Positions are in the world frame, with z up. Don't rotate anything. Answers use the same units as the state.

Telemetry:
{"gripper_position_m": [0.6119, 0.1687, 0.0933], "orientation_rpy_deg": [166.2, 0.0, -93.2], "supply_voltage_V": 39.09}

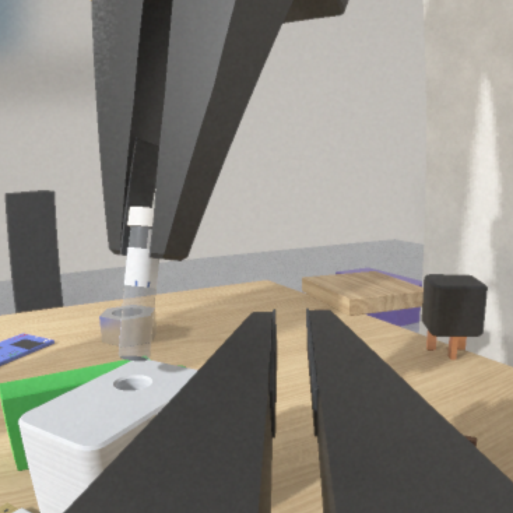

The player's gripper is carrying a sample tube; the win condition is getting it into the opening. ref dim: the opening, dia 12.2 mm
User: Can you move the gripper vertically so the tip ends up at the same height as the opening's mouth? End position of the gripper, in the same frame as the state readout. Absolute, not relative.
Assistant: [0.6119, 0.1687, 0.0857]
